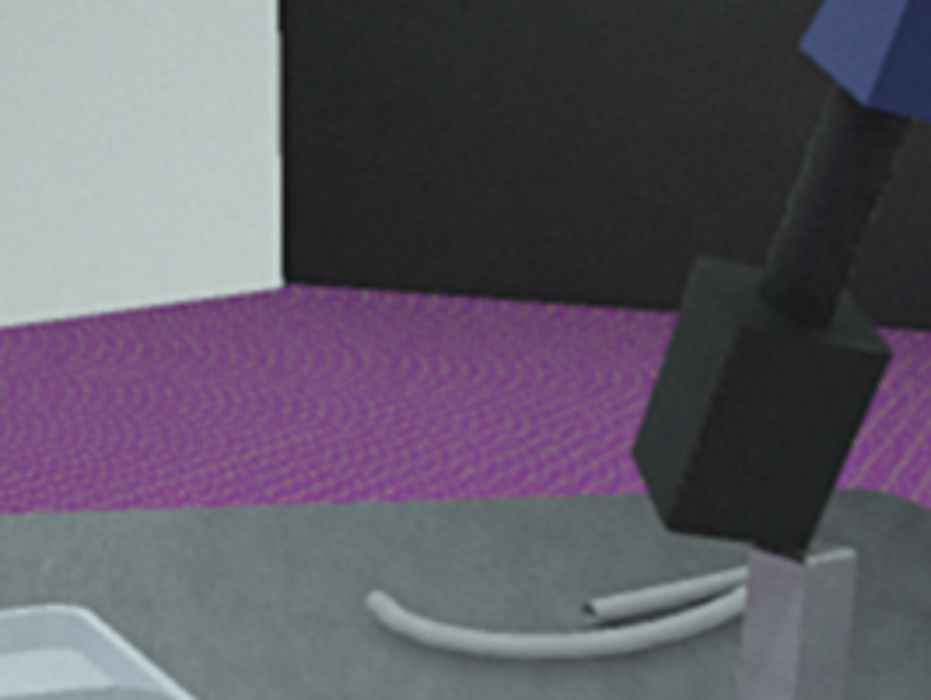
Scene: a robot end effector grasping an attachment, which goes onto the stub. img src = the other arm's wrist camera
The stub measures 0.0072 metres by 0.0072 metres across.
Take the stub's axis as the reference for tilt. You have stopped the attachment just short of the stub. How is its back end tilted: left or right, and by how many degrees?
Right, 16°
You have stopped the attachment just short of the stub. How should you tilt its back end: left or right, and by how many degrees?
Left, 16°
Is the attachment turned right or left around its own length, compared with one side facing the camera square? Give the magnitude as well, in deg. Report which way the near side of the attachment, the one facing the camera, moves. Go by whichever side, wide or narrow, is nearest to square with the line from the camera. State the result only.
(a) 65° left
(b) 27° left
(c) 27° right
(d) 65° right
c
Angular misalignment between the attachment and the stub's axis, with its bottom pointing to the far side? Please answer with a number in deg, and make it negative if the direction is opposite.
+14
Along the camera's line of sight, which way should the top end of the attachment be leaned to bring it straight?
Away from the camera
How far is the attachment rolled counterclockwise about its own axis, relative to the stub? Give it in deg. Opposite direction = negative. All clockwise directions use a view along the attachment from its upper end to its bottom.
-25
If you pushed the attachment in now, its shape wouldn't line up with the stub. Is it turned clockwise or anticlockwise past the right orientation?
It's turned clockwise past it.
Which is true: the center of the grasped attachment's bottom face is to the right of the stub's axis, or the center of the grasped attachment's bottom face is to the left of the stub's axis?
Left
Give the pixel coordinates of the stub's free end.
[803, 545]
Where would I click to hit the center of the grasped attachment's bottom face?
[716, 501]
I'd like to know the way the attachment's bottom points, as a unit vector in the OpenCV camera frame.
[-0.27, 0.80, 0.53]
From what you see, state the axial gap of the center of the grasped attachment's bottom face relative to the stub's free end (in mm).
3.5
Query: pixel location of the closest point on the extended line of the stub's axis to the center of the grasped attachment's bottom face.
[806, 509]
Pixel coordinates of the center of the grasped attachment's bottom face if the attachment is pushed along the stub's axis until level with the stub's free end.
[713, 537]
